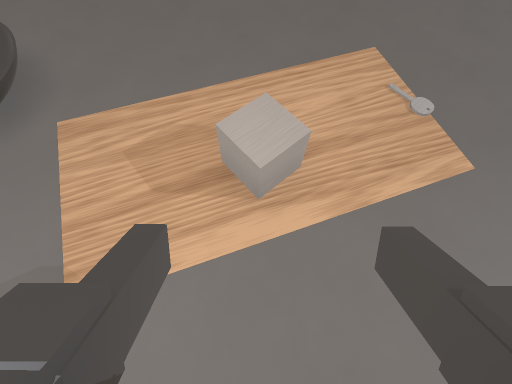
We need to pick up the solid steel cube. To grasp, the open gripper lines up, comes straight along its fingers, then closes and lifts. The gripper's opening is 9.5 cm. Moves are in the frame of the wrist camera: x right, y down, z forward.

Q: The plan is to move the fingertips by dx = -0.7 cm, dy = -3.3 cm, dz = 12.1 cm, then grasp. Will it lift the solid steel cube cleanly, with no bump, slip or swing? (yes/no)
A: no

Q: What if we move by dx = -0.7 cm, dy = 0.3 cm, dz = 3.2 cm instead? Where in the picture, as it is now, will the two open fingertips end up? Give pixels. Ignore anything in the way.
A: (175, 238) and (339, 240)

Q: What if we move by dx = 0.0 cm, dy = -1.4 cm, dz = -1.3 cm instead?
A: (160, 215) and (389, 217)
